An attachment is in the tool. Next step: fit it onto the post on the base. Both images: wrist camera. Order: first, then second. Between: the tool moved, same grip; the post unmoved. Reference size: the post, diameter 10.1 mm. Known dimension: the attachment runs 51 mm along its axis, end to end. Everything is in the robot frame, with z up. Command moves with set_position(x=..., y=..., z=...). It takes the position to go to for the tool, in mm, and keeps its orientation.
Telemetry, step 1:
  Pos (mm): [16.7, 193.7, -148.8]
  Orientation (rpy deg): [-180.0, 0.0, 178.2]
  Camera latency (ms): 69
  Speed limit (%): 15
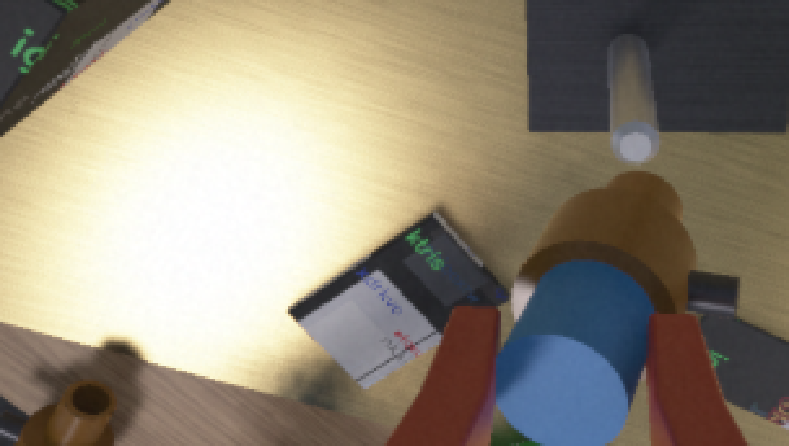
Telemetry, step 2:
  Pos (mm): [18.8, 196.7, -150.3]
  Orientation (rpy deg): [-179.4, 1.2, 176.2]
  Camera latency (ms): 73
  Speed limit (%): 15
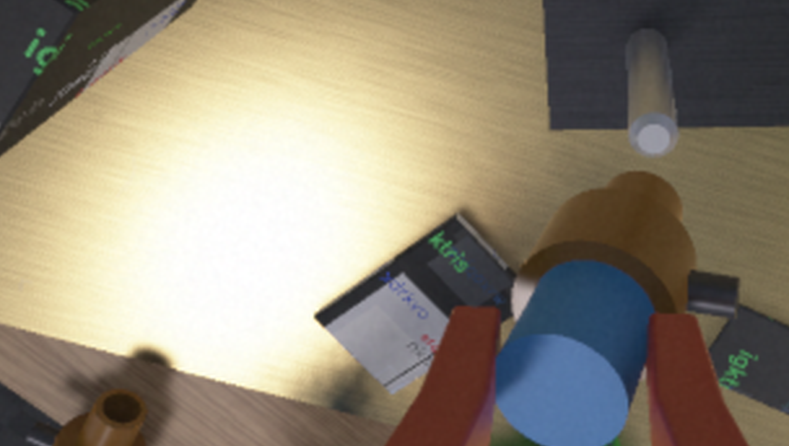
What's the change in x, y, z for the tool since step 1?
[2.1, 3.0, -1.5]
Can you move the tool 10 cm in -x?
set_position(x=-81.2, y=196.7, z=-150.3)
